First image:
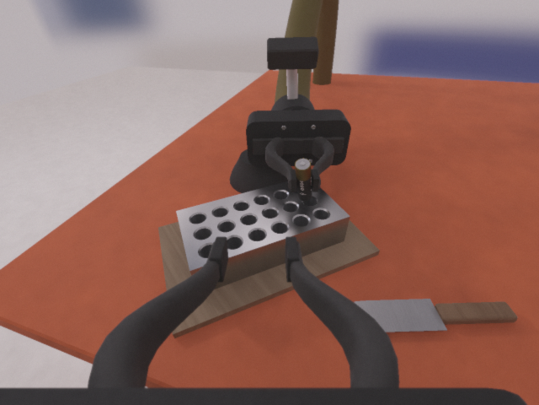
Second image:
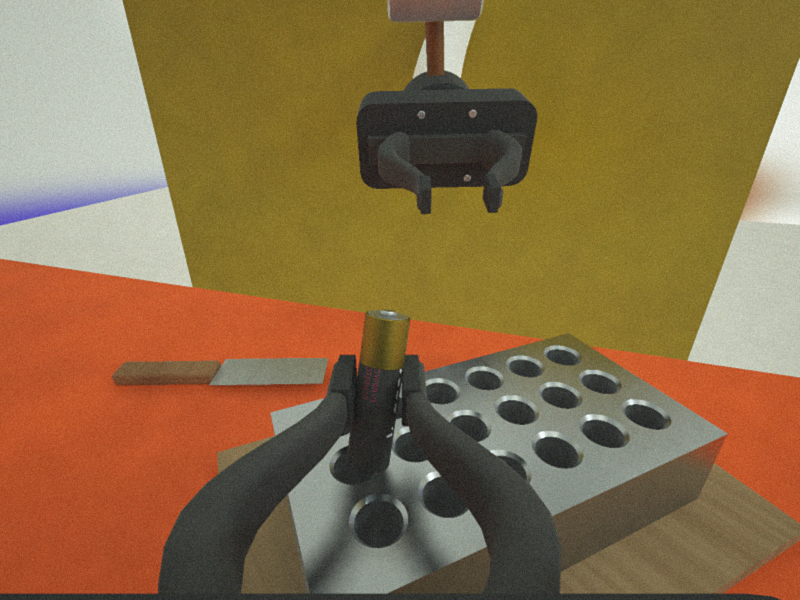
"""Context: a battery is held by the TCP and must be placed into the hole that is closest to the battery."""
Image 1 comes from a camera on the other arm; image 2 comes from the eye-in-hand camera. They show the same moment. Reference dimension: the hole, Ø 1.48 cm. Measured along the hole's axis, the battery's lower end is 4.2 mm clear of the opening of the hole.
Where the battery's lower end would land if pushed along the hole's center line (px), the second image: (368, 470)
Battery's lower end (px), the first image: (305, 195)
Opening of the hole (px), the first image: (309, 200)
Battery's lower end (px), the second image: (367, 461)
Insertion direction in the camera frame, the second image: [0.00, 0.90, 0.44]

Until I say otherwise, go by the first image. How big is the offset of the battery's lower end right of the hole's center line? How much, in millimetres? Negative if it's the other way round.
-5
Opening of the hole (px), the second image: (355, 463)
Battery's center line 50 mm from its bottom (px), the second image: (388, 314)
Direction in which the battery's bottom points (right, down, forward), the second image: [-0.14, 0.98, 0.15]

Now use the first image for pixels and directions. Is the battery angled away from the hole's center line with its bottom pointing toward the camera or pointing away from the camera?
Away

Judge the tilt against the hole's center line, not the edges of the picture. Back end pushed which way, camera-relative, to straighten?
Away from the camera.

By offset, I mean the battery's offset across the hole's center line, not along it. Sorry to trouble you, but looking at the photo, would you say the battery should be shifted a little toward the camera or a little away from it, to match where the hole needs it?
toward
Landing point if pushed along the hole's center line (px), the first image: (304, 198)
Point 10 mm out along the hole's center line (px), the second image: (353, 441)
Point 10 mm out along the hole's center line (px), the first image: (310, 193)

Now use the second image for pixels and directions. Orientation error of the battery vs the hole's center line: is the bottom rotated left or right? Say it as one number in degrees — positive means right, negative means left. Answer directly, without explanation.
-10

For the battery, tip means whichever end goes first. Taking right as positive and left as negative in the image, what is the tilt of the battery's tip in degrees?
-10°
